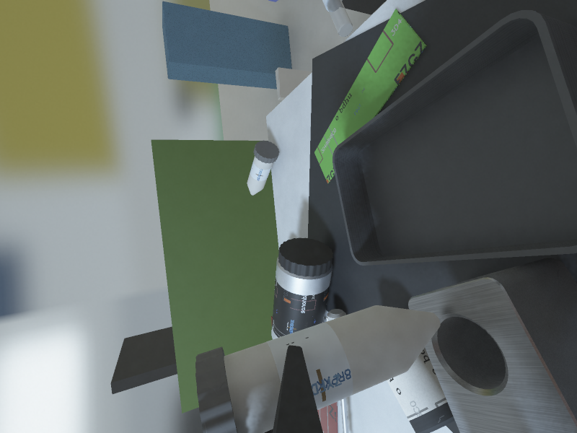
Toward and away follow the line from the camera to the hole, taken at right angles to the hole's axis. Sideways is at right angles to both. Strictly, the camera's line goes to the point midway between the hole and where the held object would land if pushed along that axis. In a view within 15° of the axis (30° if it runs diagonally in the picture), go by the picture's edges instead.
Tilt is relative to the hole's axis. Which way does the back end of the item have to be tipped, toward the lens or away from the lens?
Toward the lens

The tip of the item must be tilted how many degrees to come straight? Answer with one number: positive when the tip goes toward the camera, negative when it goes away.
-10°

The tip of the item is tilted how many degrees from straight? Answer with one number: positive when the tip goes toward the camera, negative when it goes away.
+10°

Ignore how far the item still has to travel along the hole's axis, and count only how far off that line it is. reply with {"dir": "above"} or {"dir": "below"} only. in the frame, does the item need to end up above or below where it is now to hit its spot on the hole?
{"dir": "below"}
